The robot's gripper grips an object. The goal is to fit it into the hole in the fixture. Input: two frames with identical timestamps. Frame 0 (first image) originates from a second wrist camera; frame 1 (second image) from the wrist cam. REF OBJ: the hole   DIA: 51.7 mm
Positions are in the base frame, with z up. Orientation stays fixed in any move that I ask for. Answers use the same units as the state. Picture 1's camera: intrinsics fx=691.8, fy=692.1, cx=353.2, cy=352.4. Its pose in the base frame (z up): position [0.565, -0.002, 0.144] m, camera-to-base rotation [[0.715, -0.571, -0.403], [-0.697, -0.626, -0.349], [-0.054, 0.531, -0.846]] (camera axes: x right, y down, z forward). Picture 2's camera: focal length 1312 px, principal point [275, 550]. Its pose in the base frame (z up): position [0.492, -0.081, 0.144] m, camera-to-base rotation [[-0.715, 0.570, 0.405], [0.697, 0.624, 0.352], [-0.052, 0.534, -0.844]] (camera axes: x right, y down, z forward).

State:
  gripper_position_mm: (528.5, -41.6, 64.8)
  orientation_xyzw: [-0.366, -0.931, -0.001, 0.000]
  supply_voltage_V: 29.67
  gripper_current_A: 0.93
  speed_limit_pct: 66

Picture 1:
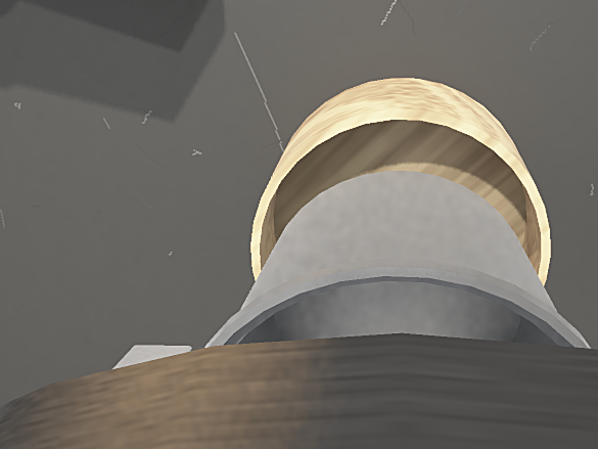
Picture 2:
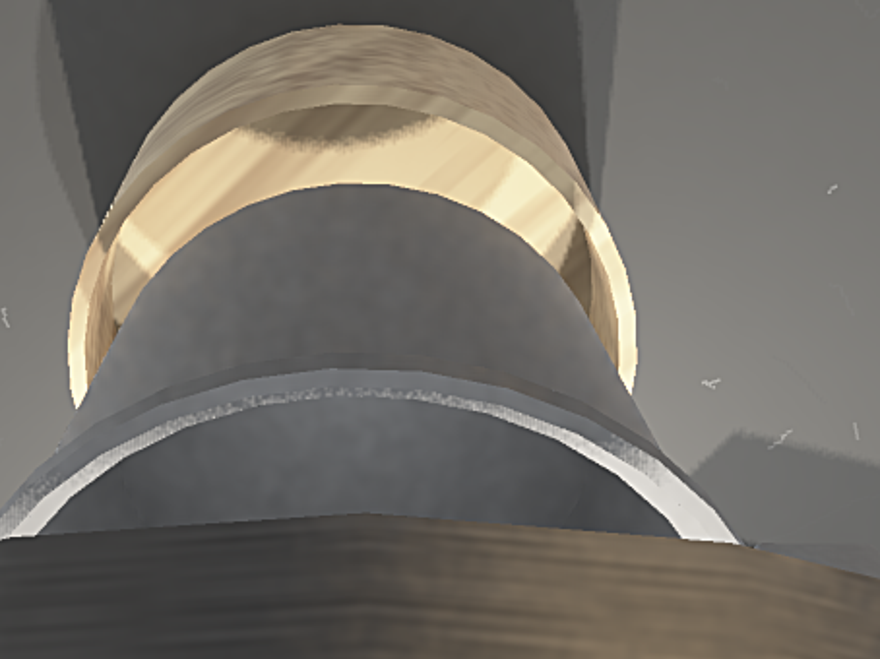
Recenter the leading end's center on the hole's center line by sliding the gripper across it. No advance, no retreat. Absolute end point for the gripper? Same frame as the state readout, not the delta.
(529.3, -41.3, 64.8)

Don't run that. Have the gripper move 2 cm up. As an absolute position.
(528.5, -41.6, 84.8)
